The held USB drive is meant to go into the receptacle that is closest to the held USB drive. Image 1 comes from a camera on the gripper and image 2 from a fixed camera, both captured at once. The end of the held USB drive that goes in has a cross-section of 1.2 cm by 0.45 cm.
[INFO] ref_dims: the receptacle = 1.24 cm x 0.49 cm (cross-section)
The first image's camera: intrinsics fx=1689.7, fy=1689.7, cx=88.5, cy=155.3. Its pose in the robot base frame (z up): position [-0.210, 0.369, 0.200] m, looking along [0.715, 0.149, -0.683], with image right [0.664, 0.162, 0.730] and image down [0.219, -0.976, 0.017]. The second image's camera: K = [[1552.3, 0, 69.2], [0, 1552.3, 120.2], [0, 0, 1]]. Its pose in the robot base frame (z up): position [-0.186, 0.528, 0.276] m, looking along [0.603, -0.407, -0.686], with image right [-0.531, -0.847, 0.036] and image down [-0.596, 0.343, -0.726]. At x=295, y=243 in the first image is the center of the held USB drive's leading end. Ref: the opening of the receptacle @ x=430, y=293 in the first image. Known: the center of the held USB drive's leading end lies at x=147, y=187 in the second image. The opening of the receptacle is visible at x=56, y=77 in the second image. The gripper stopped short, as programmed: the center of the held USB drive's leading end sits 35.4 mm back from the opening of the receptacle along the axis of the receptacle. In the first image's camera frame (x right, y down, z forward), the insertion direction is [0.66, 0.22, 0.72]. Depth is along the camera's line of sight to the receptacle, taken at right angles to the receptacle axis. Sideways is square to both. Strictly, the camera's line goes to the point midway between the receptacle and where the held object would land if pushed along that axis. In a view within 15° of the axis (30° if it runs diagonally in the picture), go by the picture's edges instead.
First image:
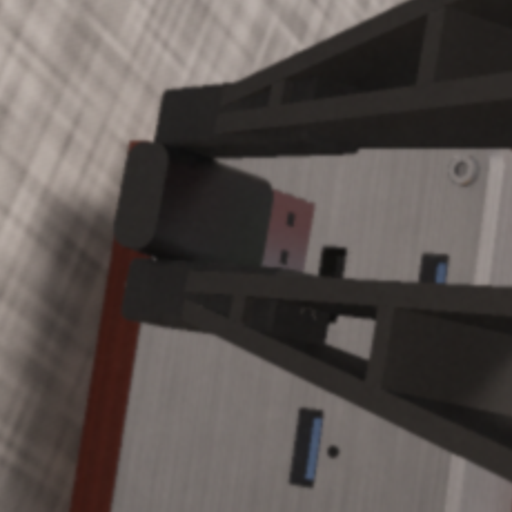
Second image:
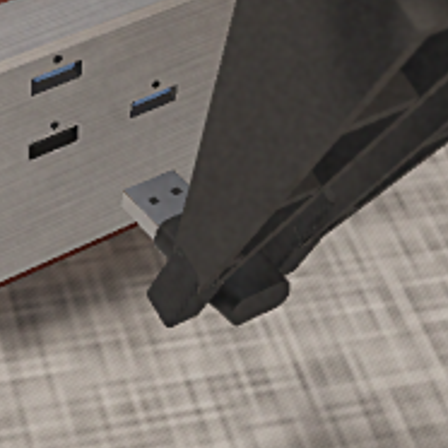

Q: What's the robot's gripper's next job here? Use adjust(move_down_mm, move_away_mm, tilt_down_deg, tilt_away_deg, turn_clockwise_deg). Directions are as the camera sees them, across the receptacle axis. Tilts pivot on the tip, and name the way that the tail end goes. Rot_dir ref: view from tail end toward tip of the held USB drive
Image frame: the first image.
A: adjust(1.0, -0.8, 0, 3, -2)
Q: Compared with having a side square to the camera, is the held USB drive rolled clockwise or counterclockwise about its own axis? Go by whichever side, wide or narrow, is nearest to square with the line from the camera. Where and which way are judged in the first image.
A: counterclockwise
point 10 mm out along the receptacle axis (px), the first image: x=395, y=282
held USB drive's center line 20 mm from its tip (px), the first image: x=213, y=217
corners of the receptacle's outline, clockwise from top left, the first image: x=421, y=252, x=449, y=254, x=439, y=334, x=411, y=331
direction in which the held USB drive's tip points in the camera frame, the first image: [0.63, 0.21, 0.75]
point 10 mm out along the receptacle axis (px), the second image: x=82, y=106
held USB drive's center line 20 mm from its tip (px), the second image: x=208, y=249
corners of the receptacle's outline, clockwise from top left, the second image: x=31, y=79, x=82, y=59, x=81, y=76, x=30, y=96
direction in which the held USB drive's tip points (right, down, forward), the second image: [-0.54, -0.55, 0.63]
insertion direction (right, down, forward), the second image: [-0.53, -0.60, 0.60]
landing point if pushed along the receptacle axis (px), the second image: x=51, y=81
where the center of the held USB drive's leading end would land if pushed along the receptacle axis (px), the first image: x=428, y=285
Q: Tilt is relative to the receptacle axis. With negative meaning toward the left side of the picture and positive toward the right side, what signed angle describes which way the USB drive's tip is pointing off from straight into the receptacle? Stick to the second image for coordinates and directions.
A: -2°
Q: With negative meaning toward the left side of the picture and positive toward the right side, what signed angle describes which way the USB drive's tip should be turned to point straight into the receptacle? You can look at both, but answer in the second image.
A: +2°
